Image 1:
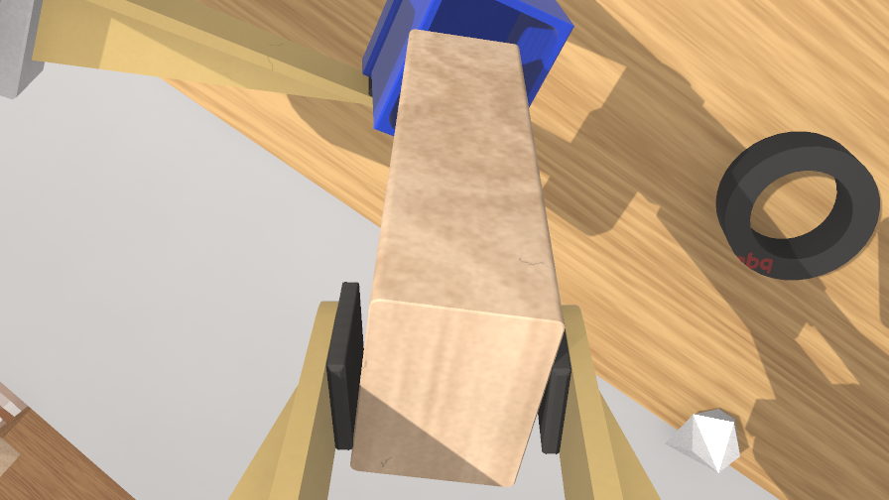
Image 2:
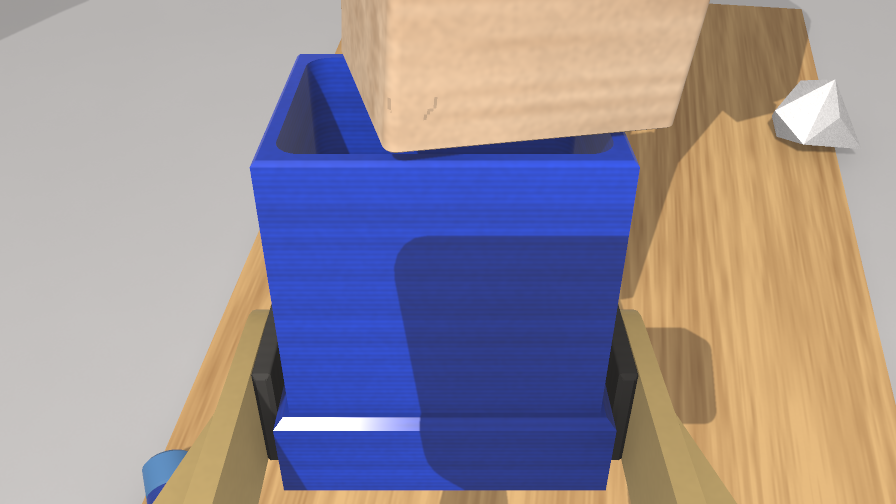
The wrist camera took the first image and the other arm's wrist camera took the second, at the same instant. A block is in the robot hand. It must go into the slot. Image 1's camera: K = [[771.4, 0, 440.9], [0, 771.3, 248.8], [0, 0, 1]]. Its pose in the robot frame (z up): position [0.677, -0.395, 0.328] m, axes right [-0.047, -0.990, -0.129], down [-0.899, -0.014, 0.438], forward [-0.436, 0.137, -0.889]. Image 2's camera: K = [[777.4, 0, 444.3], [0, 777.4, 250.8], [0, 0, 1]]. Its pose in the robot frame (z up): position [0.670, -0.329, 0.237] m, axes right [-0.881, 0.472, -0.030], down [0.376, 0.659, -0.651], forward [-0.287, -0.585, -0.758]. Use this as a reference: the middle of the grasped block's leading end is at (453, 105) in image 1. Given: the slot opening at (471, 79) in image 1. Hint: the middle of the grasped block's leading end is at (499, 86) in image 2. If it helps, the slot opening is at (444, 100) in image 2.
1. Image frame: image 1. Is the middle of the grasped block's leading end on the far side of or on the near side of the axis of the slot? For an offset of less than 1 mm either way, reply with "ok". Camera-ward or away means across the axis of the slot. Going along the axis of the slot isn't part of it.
Far side
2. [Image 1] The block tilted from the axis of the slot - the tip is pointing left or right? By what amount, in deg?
6.6° right
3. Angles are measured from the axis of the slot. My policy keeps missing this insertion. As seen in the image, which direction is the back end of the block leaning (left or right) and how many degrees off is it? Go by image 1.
Left, 6.6 degrees
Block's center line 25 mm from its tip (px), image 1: (452, 176)
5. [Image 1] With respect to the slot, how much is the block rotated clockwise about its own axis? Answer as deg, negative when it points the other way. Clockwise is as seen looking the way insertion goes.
-16.8
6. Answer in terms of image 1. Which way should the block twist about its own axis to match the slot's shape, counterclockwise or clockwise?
Clockwise
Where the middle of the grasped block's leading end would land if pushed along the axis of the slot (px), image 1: (452, 100)
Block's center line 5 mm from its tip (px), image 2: (506, 34)
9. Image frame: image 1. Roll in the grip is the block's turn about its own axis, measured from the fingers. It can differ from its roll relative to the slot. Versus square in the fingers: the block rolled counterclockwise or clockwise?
Clockwise
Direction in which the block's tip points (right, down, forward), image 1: [0.02, -0.59, 0.81]
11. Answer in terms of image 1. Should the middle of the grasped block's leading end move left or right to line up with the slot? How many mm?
4.4 mm right
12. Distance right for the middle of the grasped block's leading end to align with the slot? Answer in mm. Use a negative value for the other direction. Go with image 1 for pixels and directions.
4.4
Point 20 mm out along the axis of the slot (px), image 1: (487, 127)
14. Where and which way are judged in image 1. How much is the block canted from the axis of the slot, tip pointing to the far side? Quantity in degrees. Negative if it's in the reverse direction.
-0.2
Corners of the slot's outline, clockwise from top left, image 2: (309, 57), (580, 57), (618, 154), (271, 154)
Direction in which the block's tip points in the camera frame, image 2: [-0.08, 0.77, 0.63]
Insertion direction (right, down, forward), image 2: [0.00, 0.82, 0.57]
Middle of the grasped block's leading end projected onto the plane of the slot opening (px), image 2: (498, 106)
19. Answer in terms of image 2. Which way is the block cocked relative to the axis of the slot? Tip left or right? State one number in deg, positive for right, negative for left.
-4.6
